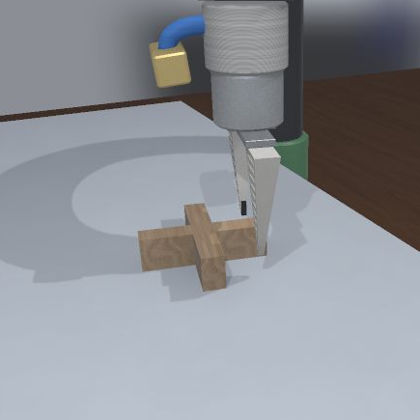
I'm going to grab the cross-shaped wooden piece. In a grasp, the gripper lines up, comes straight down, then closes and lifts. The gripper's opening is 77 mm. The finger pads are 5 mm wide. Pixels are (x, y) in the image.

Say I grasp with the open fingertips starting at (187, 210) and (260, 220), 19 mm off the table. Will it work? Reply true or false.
false
